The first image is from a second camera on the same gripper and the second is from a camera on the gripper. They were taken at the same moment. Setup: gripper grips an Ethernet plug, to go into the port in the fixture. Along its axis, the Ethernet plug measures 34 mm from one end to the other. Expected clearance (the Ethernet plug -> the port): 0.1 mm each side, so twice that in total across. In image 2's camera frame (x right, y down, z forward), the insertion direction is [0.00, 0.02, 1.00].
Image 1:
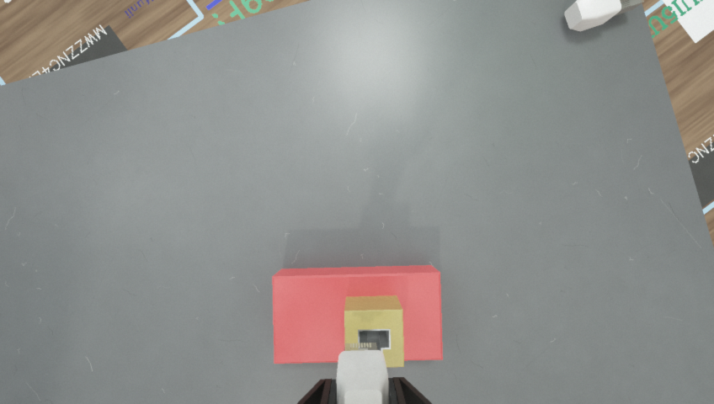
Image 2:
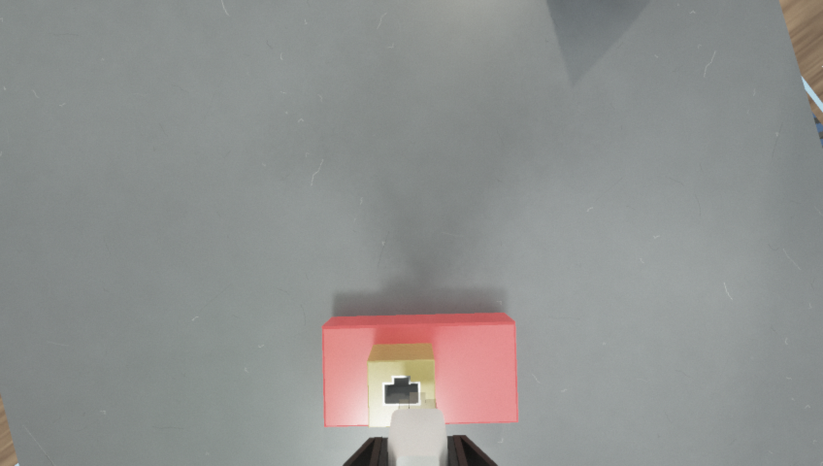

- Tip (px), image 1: [360, 351]
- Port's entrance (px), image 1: [374, 339]
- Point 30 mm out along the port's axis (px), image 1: [379, 379]
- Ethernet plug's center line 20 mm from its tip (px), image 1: [362, 381]
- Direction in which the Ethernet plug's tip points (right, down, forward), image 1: [-0.01, 0.02, 1.00]
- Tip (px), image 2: [417, 409]
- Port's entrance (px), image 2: [401, 393]
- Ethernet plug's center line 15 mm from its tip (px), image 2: [417, 434]
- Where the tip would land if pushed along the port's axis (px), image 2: [417, 394]
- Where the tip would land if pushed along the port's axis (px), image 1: [360, 339]
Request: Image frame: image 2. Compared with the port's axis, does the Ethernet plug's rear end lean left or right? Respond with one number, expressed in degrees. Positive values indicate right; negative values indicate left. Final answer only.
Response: -0.8
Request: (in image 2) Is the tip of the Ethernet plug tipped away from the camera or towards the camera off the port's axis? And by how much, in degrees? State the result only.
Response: 0.2° towards
